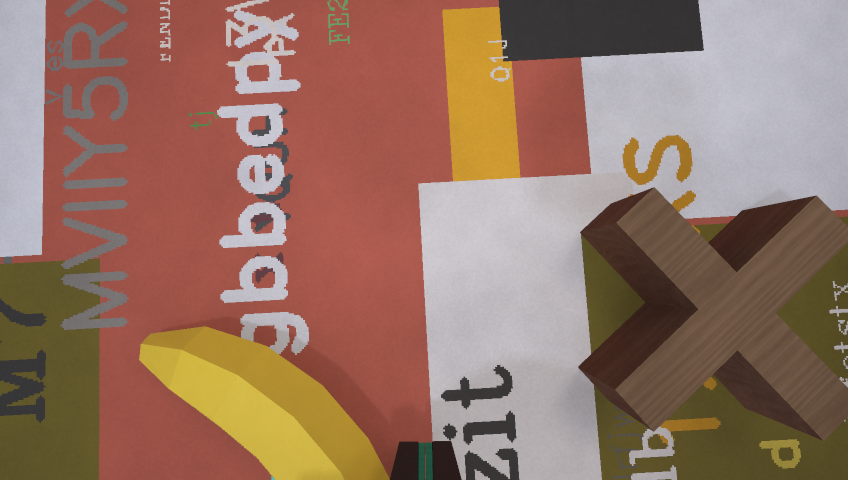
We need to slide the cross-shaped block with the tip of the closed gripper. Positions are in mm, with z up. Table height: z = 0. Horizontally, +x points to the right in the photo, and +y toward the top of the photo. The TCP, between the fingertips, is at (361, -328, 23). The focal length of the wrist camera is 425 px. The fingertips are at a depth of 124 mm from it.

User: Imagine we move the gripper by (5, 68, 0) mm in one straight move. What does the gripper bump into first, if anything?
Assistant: Nothing

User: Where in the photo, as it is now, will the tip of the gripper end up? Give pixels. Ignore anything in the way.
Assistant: (442, 223)
